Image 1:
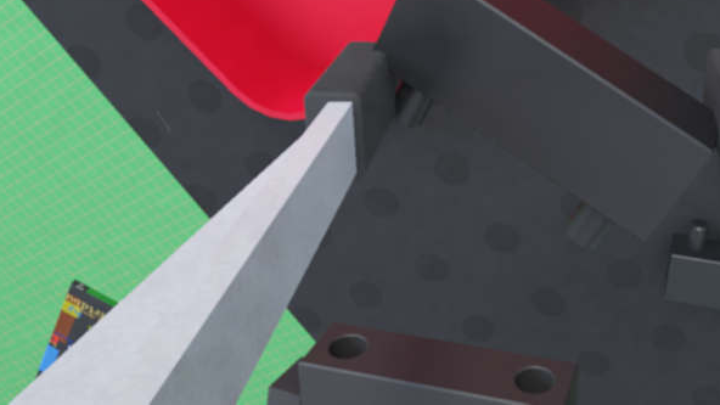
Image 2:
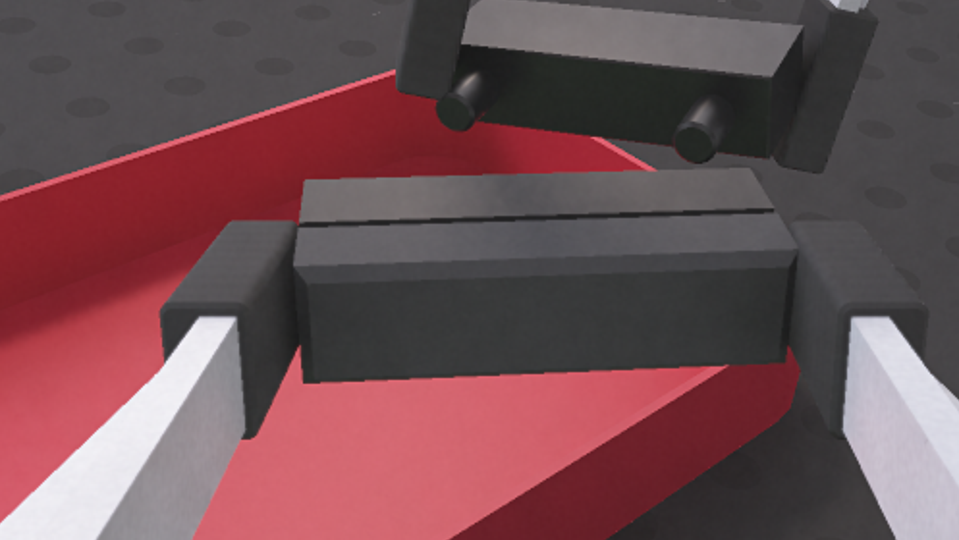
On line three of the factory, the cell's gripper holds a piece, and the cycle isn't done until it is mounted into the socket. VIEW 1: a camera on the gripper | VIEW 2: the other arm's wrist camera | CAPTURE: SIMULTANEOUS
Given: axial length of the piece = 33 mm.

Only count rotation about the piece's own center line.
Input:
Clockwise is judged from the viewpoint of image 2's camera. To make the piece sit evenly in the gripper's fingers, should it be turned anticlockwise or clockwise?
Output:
clockwise
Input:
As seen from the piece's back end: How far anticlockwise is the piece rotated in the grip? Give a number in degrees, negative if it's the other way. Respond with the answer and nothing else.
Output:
-20
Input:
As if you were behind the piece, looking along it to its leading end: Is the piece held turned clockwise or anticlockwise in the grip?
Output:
clockwise
